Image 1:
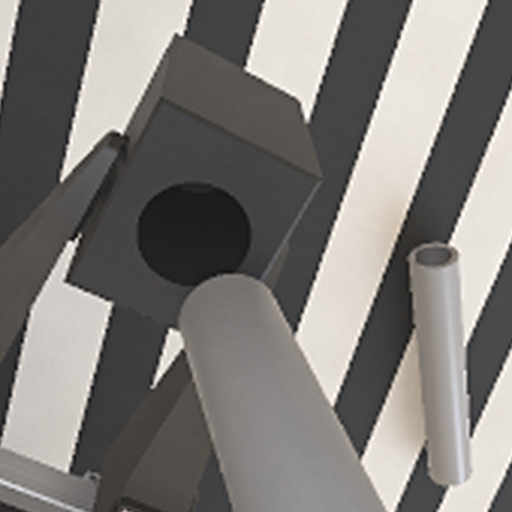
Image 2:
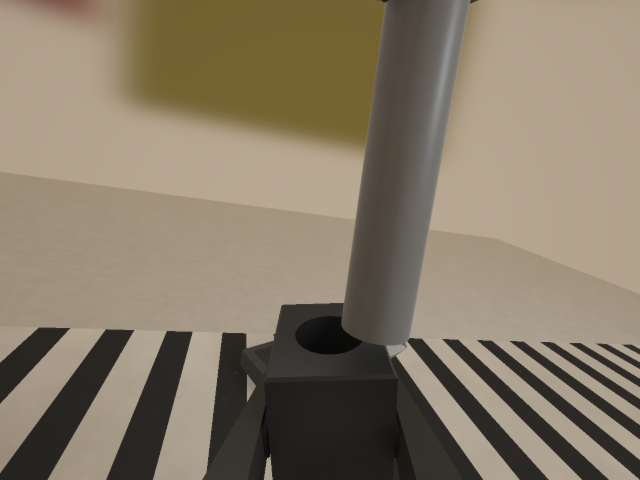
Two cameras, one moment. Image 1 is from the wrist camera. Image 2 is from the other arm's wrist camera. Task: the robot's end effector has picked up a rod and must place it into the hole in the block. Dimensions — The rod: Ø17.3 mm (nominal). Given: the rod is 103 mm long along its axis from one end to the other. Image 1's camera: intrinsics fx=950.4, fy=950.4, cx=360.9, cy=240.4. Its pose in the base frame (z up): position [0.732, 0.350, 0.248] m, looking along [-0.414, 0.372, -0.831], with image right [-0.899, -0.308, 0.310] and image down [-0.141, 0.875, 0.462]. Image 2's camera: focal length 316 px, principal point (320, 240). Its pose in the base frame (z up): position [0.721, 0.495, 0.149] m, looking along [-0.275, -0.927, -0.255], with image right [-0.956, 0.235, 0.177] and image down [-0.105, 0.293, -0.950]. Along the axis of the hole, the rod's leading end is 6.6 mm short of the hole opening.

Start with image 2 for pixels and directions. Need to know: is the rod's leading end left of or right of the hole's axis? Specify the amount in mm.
12 mm right

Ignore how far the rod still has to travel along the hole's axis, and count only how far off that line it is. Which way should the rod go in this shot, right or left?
It should go left.

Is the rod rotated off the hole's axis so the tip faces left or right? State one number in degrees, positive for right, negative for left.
-8

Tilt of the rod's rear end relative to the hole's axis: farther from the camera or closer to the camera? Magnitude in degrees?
6° farther

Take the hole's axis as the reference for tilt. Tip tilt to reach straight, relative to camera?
6° away from the camera.

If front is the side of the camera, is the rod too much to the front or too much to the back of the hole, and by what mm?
Too much to the front, 8 mm.

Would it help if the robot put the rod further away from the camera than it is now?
Yes
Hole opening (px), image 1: (194, 235)
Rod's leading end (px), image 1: (229, 319)
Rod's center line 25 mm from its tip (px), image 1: (259, 392)
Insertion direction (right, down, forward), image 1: [-0.14, -0.39, 0.91]
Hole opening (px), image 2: (329, 333)
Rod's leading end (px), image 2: (374, 328)
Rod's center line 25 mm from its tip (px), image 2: (390, 231)
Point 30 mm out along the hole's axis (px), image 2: (327, 231)
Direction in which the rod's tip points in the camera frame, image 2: [-0.12, 0.98, 0.17]
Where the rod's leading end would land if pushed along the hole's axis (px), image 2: (374, 350)
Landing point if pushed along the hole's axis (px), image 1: (228, 302)

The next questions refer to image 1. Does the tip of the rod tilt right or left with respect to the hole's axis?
Left

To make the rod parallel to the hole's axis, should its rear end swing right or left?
Left
